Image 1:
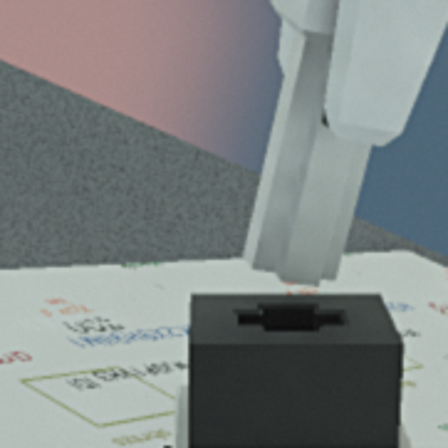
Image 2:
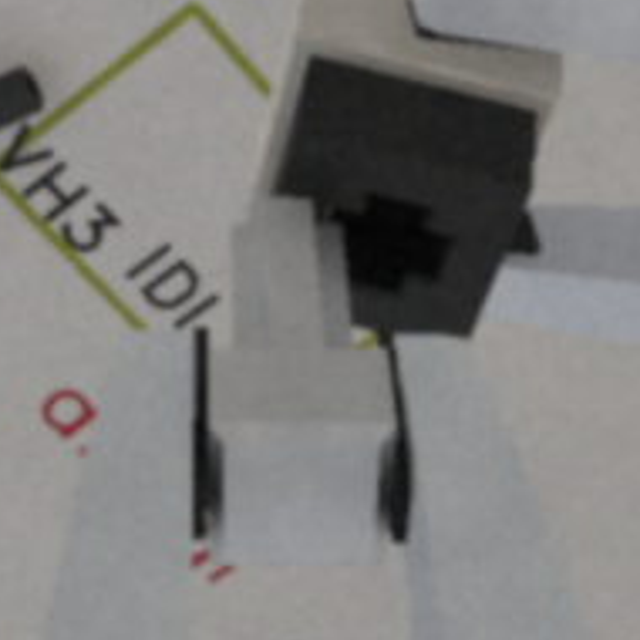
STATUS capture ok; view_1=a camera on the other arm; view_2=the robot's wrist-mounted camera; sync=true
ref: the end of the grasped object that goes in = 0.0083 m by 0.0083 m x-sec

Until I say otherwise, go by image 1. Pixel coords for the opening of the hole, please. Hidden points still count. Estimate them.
(290, 317)
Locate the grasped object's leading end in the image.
(289, 268)
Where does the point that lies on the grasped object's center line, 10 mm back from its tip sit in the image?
(314, 165)
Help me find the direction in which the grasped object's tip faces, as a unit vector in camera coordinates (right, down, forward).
[-0.21, 0.87, 0.46]
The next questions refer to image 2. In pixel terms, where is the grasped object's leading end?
(285, 245)
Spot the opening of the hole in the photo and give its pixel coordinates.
(384, 247)
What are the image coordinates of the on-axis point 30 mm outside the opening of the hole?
(348, 544)
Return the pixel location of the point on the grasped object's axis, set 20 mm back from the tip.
(294, 399)
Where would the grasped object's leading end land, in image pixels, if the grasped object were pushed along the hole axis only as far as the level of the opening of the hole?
(289, 221)
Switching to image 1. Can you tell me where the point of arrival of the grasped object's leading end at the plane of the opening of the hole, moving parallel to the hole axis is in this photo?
(288, 296)
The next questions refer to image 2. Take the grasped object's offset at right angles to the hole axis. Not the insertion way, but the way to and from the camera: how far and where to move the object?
1.2 mm farther from the camera
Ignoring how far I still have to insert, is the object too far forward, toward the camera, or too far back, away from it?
It's too far forward.
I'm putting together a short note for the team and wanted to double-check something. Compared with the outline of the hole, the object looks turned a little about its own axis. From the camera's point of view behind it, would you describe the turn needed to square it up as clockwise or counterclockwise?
Clockwise
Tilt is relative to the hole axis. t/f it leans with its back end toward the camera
true
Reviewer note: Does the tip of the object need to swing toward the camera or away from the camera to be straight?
The tip needs to swing 11° toward the camera.
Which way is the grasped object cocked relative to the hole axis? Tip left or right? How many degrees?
7° left
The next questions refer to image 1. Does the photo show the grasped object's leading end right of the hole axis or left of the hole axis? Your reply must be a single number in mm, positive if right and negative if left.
-0.2
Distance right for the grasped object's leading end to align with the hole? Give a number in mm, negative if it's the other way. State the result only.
+0.2
